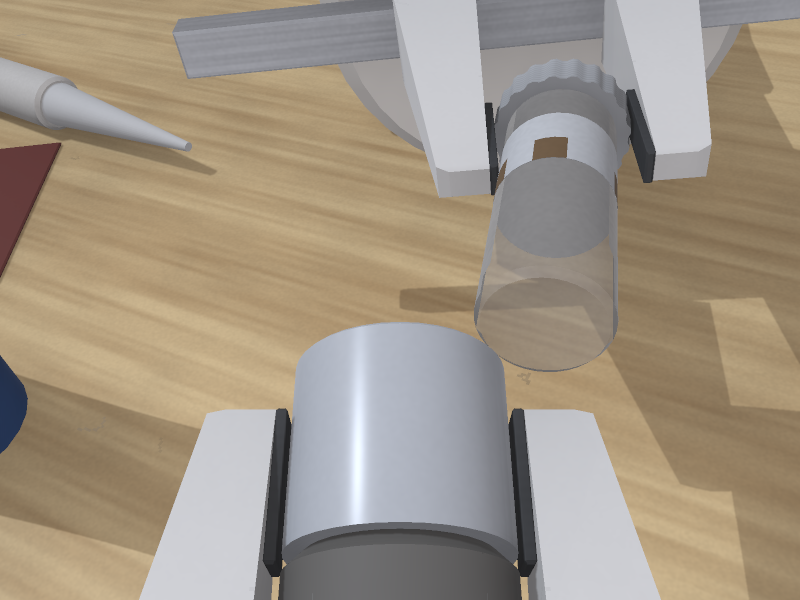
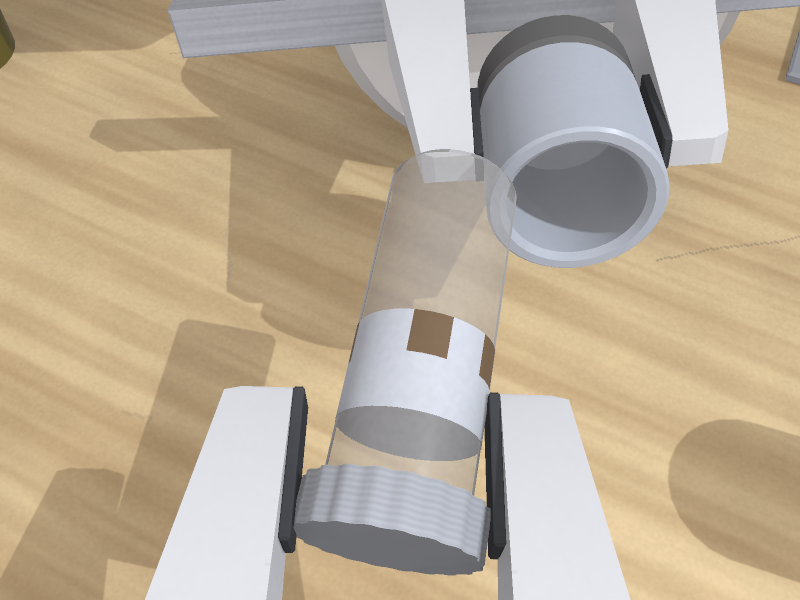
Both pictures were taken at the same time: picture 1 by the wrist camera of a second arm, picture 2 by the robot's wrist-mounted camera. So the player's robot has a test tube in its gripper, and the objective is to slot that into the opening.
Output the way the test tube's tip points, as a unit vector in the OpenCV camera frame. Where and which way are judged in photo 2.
[0.18, -0.87, 0.47]

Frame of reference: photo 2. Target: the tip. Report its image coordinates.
(454, 185)

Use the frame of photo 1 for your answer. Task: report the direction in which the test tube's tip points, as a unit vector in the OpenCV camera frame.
[-0.19, 0.66, -0.73]

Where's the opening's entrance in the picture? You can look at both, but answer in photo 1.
(399, 373)

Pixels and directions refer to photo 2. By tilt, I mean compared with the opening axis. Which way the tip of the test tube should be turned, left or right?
It should be turned to the left.

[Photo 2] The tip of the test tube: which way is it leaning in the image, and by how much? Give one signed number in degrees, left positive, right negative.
-12.2°

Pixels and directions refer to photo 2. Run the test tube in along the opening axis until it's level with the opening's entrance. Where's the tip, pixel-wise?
(454, 174)

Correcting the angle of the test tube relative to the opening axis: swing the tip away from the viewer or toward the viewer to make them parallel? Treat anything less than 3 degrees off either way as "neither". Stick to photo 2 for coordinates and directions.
Away

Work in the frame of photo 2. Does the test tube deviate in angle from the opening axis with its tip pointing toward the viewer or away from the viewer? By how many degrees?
13.8 degrees toward

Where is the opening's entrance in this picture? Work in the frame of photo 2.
(577, 204)

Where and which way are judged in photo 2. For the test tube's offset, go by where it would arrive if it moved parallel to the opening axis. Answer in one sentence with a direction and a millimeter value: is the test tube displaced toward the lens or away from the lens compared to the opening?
It is displaced 7.4 mm toward the lens.

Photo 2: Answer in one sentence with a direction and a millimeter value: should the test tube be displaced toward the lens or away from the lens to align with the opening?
It should be displaced 7.4 mm away from the lens.

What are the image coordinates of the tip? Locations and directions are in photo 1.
(543, 327)

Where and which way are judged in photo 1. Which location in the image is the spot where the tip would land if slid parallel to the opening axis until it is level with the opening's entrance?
(546, 346)

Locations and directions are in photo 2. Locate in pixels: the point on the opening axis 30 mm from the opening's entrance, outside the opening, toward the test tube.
(616, 398)

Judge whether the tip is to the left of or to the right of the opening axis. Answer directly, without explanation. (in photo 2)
Left

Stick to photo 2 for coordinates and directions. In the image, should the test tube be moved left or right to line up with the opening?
Right

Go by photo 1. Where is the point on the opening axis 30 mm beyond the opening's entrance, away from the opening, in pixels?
(399, 164)

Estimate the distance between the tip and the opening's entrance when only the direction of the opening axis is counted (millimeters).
2.3

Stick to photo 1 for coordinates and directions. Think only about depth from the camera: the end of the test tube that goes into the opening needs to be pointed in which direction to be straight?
Away from the camera
